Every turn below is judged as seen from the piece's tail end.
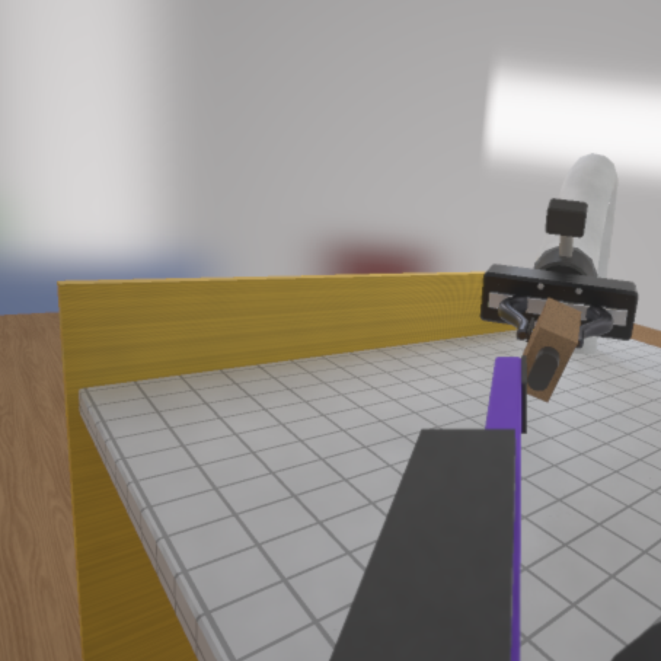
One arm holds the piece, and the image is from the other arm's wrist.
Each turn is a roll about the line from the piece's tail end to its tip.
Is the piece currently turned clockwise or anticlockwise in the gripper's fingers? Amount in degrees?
16.8 deg anticlockwise
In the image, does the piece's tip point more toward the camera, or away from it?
toward
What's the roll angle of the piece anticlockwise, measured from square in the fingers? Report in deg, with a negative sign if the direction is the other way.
16.8
